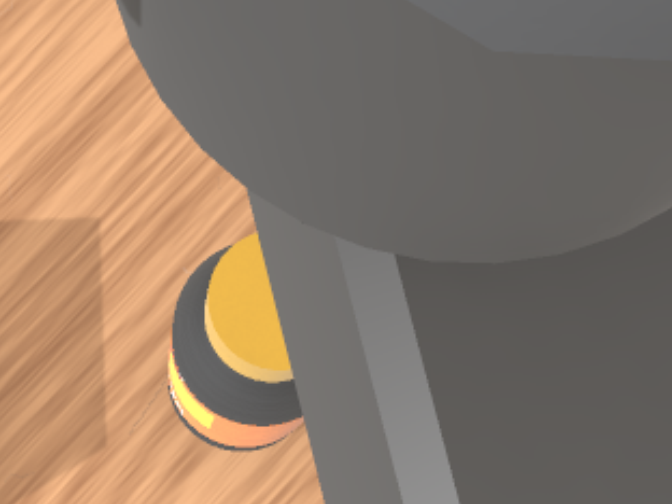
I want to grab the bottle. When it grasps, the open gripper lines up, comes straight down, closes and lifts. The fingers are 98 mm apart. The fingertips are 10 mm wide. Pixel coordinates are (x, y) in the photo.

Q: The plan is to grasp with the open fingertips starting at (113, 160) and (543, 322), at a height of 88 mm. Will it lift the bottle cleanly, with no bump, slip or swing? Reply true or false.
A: false
